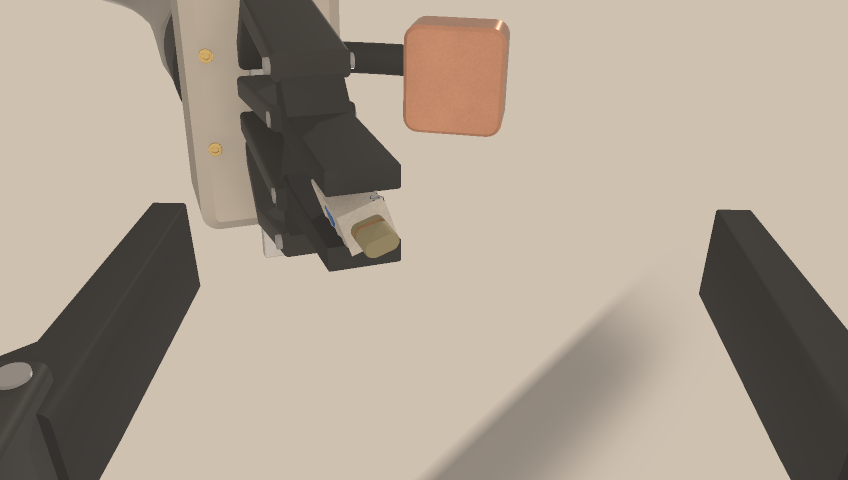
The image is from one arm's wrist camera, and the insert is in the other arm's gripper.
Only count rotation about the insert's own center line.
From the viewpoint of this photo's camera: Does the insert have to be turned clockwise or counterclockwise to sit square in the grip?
Clockwise

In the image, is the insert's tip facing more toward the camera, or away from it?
Toward

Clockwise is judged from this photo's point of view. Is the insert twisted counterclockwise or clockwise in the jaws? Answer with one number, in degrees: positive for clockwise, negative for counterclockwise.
-19

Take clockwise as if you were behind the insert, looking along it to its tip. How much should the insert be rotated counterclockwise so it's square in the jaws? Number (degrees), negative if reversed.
19

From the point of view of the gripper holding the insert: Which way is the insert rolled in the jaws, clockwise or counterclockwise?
Clockwise
